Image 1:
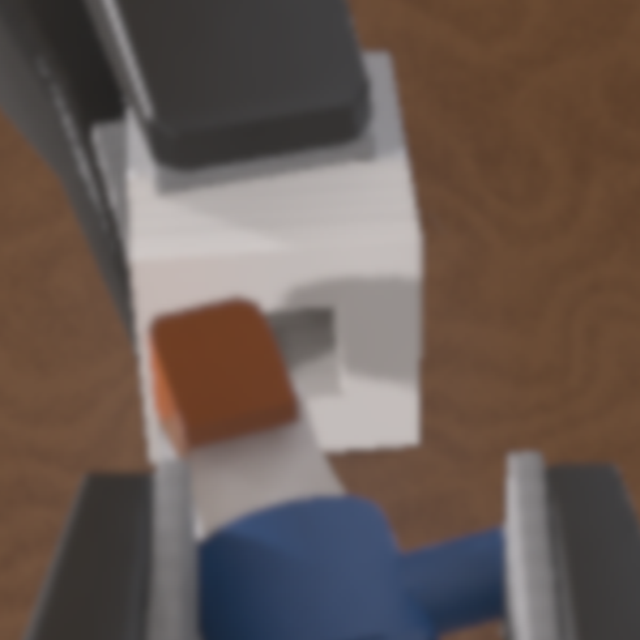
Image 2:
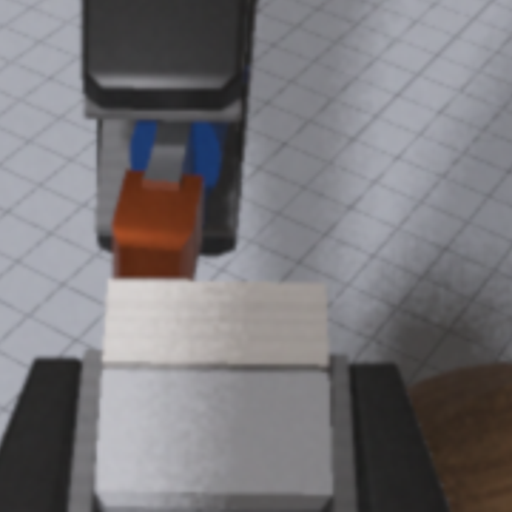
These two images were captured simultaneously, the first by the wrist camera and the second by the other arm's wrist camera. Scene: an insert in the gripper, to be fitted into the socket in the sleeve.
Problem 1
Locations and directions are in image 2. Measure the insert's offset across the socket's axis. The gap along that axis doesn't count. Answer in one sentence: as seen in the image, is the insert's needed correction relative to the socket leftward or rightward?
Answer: Its needed correction is rightward.
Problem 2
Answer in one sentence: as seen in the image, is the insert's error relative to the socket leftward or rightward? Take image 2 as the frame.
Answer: Its error is leftward.
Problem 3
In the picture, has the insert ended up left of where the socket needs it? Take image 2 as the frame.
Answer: Yes
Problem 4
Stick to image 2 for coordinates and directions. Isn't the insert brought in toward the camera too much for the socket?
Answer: Yes
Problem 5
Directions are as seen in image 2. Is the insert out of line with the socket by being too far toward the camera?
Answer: Yes
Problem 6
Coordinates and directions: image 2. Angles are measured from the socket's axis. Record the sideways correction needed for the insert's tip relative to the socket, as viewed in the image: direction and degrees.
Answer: Right, 6°
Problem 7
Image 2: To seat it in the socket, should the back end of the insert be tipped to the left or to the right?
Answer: left
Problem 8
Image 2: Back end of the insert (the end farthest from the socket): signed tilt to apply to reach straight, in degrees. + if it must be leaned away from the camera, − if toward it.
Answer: -13°
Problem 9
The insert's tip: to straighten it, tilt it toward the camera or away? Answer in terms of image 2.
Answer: Away, by 13°.
